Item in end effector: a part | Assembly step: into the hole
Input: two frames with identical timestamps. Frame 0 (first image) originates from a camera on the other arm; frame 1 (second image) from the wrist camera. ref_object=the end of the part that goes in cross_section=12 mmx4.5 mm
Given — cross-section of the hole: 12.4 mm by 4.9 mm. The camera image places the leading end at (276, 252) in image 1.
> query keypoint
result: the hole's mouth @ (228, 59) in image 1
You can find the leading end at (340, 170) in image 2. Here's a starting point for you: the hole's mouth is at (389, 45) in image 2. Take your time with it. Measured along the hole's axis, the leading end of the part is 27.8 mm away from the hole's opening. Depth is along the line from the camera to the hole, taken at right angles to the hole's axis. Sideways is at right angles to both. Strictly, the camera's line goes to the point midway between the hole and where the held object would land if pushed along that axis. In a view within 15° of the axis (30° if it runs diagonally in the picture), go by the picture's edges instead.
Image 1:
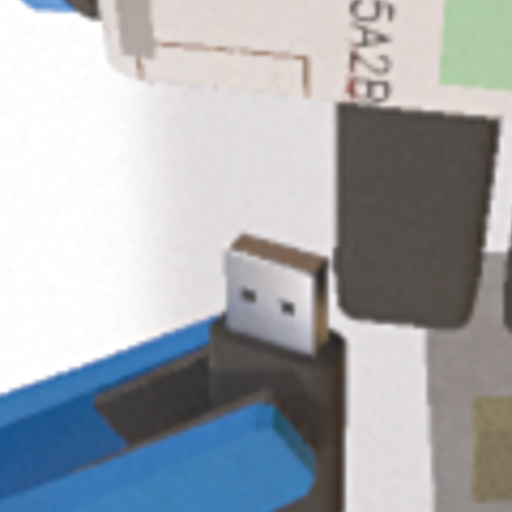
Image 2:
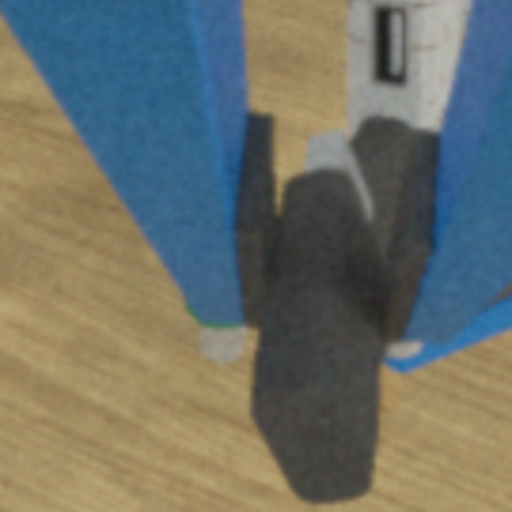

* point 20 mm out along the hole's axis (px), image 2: (349, 108)
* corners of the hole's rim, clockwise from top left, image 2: (373, 4), (406, 8), (405, 85), (372, 80)
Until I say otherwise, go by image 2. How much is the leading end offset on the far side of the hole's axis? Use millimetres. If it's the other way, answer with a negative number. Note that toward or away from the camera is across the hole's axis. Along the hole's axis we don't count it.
+3.6
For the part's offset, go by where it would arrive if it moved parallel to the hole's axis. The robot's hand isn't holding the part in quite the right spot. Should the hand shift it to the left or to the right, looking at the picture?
It should shift it to the left.
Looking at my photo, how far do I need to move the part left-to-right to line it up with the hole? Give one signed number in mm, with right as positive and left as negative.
-3.2 mm
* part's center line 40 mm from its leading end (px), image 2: (318, 394)
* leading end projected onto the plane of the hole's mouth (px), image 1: (270, 71)
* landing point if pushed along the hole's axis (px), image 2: (397, 75)
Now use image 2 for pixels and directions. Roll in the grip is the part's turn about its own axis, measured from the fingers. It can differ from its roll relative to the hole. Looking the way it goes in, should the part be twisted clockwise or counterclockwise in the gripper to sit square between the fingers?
It should be twisted clockwise in the gripper.
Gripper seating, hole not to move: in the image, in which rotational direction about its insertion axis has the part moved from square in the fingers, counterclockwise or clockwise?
Counterclockwise
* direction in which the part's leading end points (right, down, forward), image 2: [0.12, -0.67, 0.73]
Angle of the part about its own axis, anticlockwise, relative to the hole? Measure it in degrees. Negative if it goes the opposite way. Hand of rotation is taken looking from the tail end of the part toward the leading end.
+18
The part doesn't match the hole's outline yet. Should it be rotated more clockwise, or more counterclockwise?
It should be rotated more clockwise.
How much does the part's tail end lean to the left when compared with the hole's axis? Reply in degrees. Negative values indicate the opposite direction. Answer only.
-13
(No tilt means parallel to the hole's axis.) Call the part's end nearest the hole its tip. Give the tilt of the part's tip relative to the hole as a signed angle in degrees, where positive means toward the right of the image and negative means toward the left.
-13°
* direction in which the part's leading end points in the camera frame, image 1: [0.04, -0.89, -0.45]
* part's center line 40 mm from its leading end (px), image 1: (281, 494)
